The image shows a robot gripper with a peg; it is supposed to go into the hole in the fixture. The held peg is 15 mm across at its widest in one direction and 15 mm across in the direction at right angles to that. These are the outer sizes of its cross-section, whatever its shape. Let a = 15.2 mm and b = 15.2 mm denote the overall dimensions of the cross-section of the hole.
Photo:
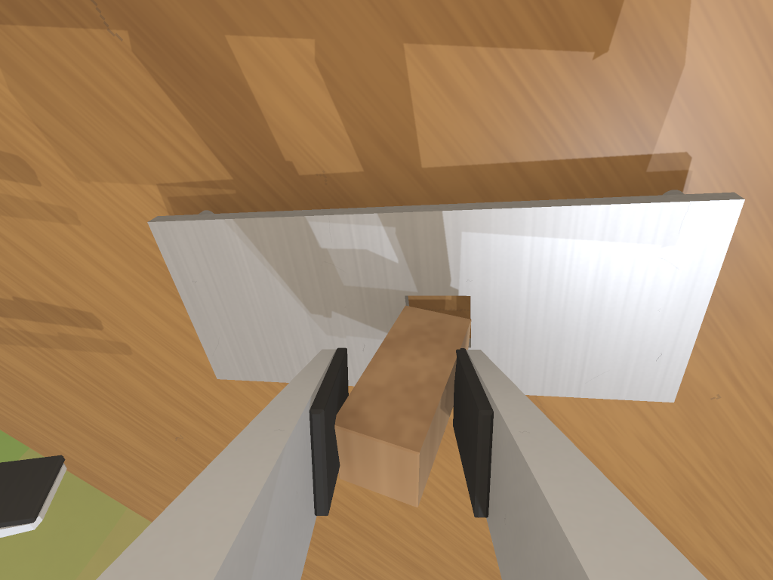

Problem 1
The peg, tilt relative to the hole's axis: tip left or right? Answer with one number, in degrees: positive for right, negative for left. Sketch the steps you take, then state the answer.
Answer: Tip at (436,337)
30 mm back along its center line: (387,442)
If it were straight, that would be at (420,447)
The difference has a component of 34.4 px left
At about 5.83 px/mm, that's 34.4 / 5.83 = 5.9 mm
Its back end leans asin(5.9 / 30) = 11° that way, so its tip points right
Answer: 11
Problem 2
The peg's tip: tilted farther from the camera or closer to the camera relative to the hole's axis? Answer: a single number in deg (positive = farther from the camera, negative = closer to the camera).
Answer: -2
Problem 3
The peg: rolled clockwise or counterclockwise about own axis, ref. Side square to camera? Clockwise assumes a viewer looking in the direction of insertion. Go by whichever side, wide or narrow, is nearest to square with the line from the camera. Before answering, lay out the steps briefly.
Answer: Across its tip, its midline runs from (405,330) to (468,345)
Square to the camera, that would run from (407,323) to (466,352)
So it's rolled about 17° counterclockwise
Answer: Counterclockwise
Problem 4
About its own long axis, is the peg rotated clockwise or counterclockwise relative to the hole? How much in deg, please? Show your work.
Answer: Across its tip, its midline runs from (405,330) to (468,345)
Matched to the hole, that would run from (406,333) to (468,342)
So it's rolled about 6° clockwise
Answer: Clockwise, 6°
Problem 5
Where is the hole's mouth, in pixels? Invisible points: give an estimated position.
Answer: (438,322)
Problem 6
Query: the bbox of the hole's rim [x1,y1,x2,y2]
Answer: [404, 295, 471, 347]
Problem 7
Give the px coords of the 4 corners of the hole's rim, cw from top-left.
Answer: (404,295), (470,295), (471,347), (410,346)
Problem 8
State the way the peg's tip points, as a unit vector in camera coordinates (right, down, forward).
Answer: [0.37, -0.53, 0.76]
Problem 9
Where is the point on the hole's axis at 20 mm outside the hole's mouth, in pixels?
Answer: (430,380)
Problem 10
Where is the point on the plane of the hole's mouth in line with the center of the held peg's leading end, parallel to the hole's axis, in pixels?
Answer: (438,322)
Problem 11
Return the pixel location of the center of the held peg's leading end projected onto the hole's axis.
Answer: (436,338)
